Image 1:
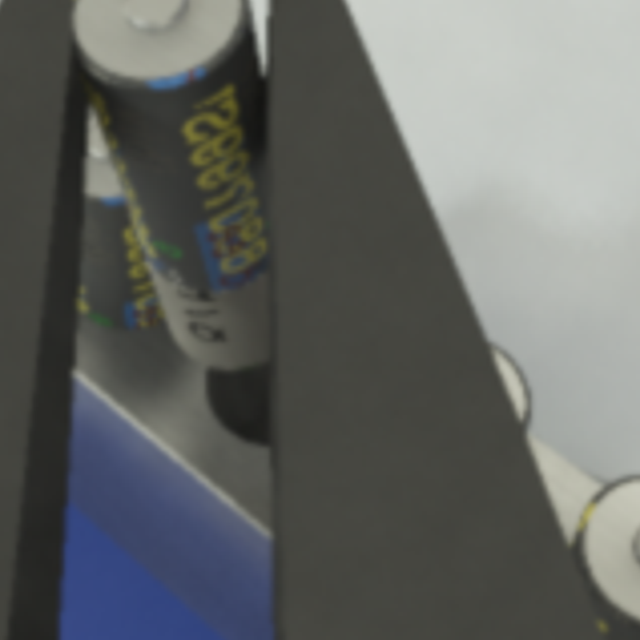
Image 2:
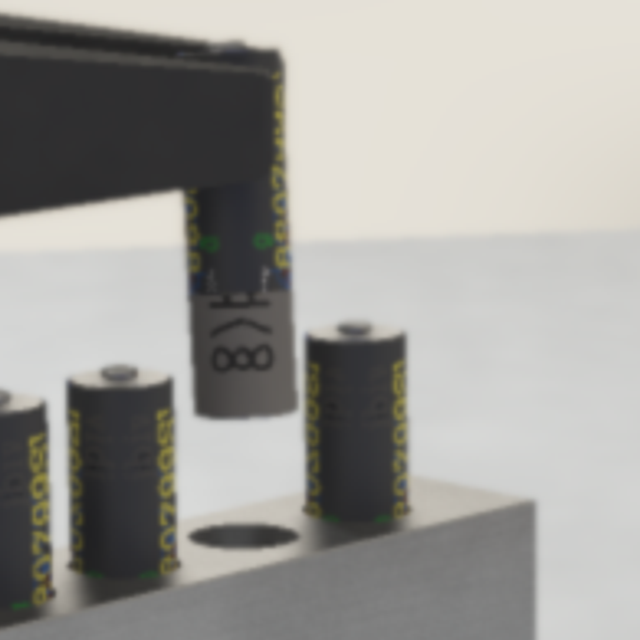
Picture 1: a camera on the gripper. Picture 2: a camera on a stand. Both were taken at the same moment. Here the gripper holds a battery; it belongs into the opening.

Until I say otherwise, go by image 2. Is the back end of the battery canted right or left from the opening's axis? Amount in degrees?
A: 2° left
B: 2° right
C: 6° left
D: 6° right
A
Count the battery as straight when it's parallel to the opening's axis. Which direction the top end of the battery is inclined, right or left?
It is inclined to the left.
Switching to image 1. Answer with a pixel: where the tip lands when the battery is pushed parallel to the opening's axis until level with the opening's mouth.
[240, 379]
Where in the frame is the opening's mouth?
[273, 382]
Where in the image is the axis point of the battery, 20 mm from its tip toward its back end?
[210, 208]
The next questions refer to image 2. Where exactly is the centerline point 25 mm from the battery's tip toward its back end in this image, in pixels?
[237, 233]
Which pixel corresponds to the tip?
[246, 414]
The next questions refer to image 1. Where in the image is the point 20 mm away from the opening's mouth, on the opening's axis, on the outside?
[272, 291]
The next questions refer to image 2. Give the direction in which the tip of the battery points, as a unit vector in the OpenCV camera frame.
[0.06, 0.99, 0.08]
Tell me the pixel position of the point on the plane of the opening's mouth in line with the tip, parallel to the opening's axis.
[248, 530]
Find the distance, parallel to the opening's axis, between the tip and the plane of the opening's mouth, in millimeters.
16 mm
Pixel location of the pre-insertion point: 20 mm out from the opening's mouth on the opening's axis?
[241, 393]
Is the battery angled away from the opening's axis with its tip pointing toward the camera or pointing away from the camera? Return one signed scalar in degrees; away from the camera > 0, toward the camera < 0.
-6
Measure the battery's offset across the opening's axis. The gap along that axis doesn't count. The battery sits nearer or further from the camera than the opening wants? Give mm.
Further, 4 mm.
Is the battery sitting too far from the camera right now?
Yes
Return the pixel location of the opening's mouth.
[243, 536]
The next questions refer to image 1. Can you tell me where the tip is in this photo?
[237, 307]
